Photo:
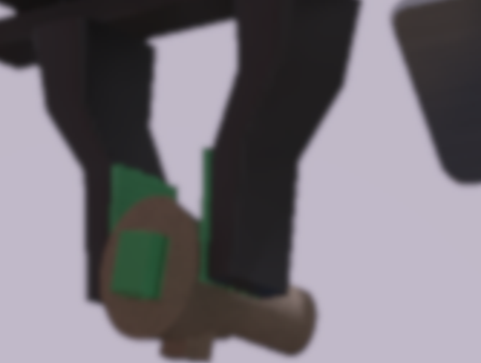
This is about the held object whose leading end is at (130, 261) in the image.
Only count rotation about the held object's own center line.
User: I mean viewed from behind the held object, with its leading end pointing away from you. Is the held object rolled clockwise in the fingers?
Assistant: No

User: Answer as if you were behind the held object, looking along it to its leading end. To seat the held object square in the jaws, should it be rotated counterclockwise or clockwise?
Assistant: Clockwise

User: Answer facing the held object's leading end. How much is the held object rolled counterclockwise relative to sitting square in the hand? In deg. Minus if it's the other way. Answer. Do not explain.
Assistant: -10

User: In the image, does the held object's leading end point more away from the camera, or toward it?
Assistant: Toward
